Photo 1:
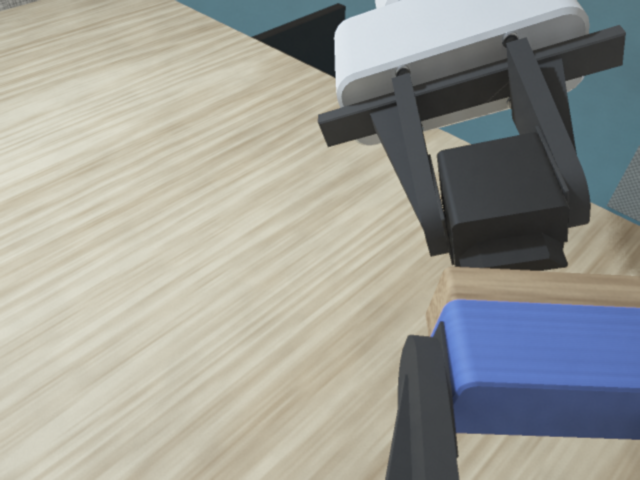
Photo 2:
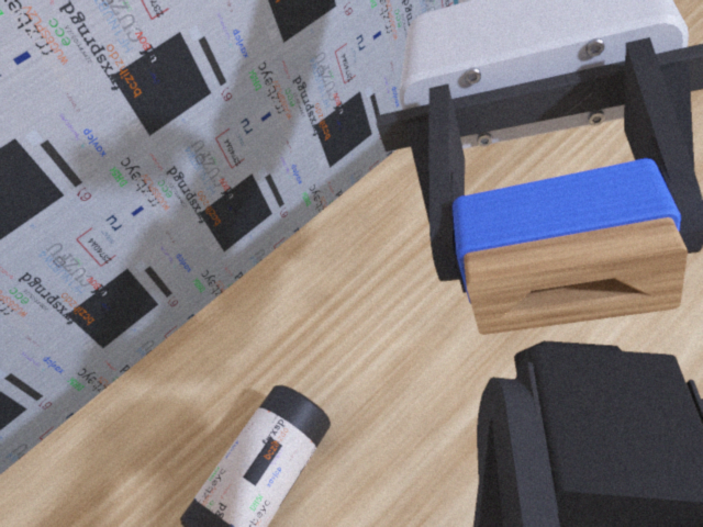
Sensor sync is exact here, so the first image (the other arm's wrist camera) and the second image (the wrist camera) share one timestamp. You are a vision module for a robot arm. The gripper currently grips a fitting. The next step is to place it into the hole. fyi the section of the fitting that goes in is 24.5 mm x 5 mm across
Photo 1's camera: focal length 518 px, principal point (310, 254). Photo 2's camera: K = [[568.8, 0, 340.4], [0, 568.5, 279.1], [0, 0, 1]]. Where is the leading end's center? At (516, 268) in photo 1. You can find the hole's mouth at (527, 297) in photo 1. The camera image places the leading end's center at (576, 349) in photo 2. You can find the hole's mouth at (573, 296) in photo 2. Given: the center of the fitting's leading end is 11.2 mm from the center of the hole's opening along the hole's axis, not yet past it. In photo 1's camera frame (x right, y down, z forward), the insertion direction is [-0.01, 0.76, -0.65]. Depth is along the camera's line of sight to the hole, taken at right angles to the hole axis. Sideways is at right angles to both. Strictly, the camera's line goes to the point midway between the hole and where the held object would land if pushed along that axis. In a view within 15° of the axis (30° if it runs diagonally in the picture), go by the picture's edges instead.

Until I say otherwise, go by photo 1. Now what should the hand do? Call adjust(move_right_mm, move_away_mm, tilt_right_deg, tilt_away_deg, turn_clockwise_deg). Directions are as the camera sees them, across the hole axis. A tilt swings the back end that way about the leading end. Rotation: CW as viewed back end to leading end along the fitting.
adjust(0.5, -3.8, -1, 1, -19)
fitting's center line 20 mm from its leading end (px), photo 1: (498, 208)
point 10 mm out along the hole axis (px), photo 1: (516, 263)
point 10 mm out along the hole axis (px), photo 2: (583, 334)
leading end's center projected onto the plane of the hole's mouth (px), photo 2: (566, 307)
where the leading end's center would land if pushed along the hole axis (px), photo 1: (528, 307)
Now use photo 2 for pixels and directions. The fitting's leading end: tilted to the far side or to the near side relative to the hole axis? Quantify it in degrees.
1° to the far side
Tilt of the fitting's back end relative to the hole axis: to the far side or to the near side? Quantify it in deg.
1° to the near side
